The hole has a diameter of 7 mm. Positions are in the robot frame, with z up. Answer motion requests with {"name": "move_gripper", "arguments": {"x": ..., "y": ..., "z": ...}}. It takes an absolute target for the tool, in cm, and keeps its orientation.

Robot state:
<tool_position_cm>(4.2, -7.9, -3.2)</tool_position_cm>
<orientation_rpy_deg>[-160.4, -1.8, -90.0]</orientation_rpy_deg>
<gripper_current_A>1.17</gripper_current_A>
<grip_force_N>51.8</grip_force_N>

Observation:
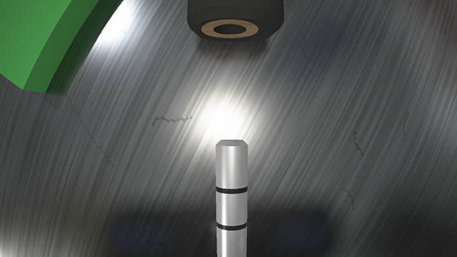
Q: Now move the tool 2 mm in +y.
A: {"name": "move_gripper", "arguments": {"x": 4.2, "y": -7.7, "z": -3.2}}

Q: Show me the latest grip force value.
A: 51.8 N
